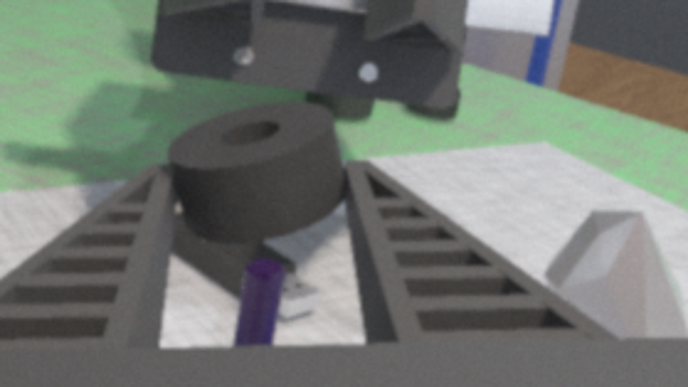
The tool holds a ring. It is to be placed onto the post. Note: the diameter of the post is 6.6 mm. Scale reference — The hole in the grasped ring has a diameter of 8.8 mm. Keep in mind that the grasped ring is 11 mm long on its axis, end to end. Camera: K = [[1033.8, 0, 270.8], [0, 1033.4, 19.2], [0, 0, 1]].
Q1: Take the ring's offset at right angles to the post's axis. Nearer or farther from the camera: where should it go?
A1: farther
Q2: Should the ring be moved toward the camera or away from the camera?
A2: away from the camera
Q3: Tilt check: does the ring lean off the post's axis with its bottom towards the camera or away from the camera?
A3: away
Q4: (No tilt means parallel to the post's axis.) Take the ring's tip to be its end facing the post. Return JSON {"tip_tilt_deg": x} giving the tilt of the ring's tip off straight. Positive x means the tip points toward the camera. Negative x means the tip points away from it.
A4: {"tip_tilt_deg": -2}
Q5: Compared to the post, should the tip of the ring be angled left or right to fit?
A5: Left.
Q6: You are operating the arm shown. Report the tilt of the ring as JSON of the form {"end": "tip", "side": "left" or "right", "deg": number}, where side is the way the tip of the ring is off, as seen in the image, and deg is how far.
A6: {"end": "tip", "side": "right", "deg": 21}
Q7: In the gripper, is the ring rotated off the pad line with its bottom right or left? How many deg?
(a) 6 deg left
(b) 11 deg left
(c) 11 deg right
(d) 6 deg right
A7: c
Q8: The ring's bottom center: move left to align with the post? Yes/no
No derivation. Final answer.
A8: no
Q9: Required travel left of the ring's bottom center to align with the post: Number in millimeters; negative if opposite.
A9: -1.6
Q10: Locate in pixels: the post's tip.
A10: [266, 266]
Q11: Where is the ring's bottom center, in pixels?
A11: [266, 204]
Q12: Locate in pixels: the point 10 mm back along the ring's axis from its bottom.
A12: [251, 140]
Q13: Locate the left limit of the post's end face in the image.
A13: [250, 263]
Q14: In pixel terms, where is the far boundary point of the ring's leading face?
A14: [271, 172]
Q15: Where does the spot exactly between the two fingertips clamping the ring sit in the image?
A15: [260, 180]
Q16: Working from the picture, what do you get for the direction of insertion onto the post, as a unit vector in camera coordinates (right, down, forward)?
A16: [-0.16, 0.96, 0.22]
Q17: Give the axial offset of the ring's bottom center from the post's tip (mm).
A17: 15.4 mm
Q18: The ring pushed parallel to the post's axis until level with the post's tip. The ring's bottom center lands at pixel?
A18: [249, 300]
